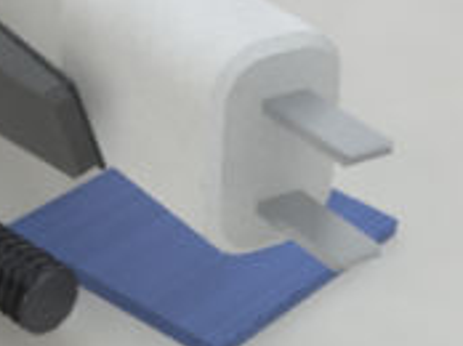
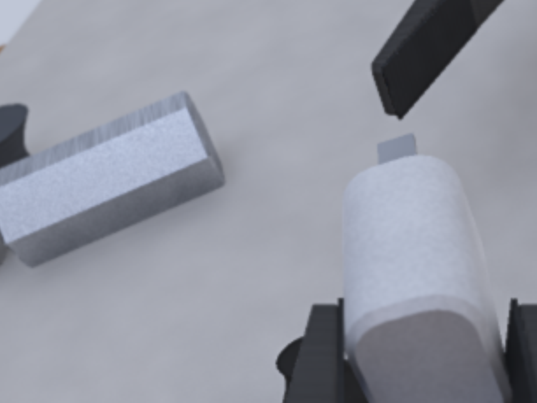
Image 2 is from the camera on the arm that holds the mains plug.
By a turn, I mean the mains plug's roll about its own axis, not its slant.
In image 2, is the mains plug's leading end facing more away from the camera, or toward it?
Away

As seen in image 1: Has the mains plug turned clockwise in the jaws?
Yes
